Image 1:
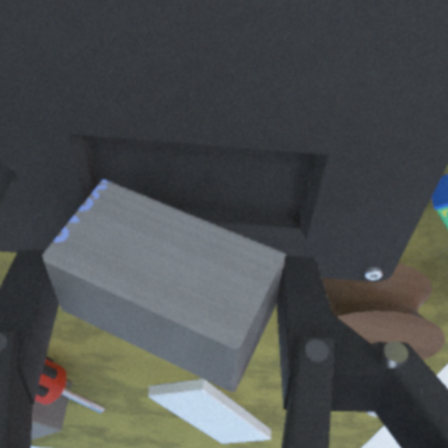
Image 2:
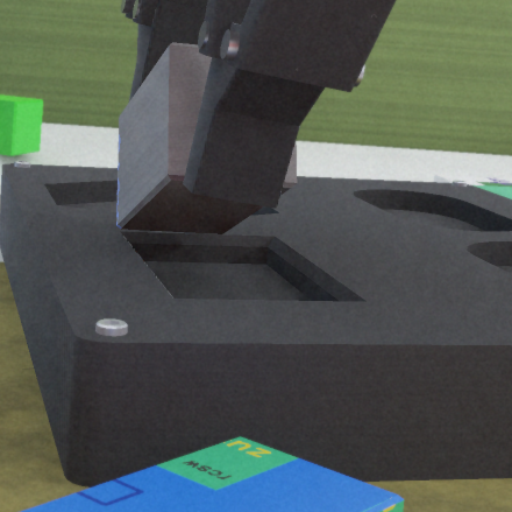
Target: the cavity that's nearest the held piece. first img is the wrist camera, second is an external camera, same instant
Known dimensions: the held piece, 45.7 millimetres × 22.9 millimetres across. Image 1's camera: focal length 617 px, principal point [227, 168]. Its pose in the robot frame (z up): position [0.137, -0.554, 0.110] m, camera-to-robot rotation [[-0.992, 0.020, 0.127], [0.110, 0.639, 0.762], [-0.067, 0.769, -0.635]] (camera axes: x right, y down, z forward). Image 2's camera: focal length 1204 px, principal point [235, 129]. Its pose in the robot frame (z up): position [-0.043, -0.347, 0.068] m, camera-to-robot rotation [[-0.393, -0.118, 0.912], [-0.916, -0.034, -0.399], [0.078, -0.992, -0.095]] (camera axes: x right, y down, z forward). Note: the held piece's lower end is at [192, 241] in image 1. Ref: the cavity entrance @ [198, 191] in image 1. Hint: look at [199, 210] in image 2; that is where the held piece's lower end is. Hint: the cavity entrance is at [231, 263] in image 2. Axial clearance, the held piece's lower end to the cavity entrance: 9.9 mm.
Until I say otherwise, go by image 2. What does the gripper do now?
Swing the held piece's tail end 4° right and 21° closer to the camera, pivoting on its leading end. Move the held piece 7 mm right. Then push it straight in.
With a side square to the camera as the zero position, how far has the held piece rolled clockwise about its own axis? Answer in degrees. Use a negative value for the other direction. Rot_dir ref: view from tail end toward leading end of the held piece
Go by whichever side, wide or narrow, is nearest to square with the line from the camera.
-15
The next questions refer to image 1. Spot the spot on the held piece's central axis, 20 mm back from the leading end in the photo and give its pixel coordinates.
[149, 310]
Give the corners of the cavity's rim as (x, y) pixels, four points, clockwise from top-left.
[79, 140], [318, 160], [299, 234], [95, 218]
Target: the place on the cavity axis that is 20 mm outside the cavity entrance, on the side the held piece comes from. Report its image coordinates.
[189, 264]
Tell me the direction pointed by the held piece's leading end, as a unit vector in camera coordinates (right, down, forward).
[0.43, -0.68, 0.60]
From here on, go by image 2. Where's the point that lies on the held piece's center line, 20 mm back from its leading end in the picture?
[200, 107]
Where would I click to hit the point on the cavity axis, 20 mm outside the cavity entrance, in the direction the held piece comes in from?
[239, 158]
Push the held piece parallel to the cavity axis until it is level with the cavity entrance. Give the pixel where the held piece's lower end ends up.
[195, 261]
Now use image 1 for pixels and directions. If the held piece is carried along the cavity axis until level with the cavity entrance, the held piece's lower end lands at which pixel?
[196, 208]
